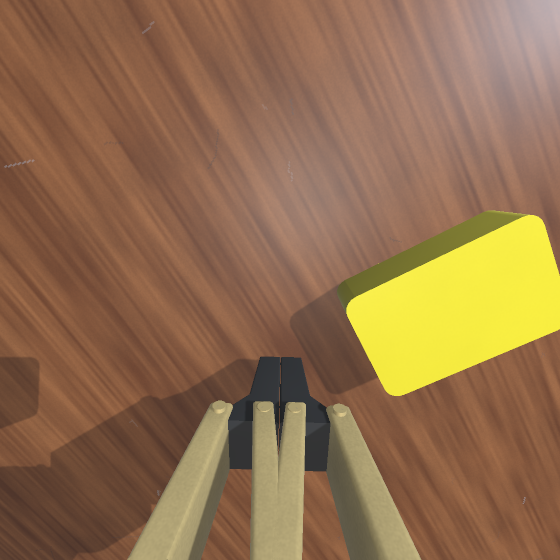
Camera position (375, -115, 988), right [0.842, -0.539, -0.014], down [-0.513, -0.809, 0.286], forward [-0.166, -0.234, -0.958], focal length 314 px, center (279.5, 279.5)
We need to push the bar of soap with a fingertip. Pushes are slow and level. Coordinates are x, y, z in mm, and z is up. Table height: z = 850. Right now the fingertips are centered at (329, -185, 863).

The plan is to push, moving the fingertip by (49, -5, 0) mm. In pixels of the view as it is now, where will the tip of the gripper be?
(381, 332)

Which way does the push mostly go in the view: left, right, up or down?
right

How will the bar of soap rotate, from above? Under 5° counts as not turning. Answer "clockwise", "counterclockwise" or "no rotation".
no rotation
